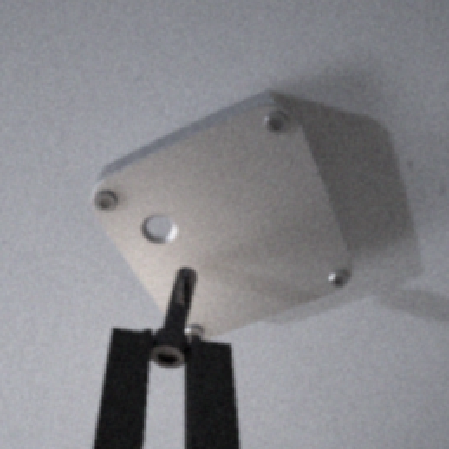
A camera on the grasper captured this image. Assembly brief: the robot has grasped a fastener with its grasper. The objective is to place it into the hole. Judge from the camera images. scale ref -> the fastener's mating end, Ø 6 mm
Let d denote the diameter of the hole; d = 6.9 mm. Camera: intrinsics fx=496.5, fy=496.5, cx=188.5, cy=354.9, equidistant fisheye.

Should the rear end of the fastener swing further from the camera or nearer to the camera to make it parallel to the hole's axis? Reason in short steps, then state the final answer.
Tip at (186,274)
30 mm back along its center line: (167,355)
If it were straight, that would be at (186,349)
The difference has a component of 8.5 px further from the camera
At about 3.11 px/mm, that's 8.5 / 3.11 = 2.7 mm
Its rear end leans asin(2.7 / 30) = 5° that way, so its tip points nearer to the camera
=> Nearer
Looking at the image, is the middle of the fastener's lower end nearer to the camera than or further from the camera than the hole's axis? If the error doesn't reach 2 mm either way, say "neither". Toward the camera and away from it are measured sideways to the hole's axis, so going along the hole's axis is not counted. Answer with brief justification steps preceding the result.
Tip at (186,274), hole at (159,229)
Gap along the axis ≈ 3.8 mm
Pushed straight in, it lands at (187,267)
Its miss has a component of 36.8 px further from the camera
Scale that way ≈ 3.07 px/mm
Offset = 36.8 / 3.07 = 12.0 mm
=> Further
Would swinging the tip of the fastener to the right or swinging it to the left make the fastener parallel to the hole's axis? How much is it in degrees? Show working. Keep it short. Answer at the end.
Tip at (186,274)
30 mm back along its center line: (167,355)
If it were straight, that would be at (186,349)
The difference has a component of 18.5 px to the left
At about 4.29 px/mm, that's 18.5 / 4.29 = 4.3 mm
Its rear end leans asin(4.3 / 30) = 8° that way, so its tip points to the right
=> 8° left
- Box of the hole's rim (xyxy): [146, 218, 171, 240]
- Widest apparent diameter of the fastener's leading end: 21 px
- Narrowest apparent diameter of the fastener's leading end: 16 px
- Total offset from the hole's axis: 14.5 mm
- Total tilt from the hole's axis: 10°
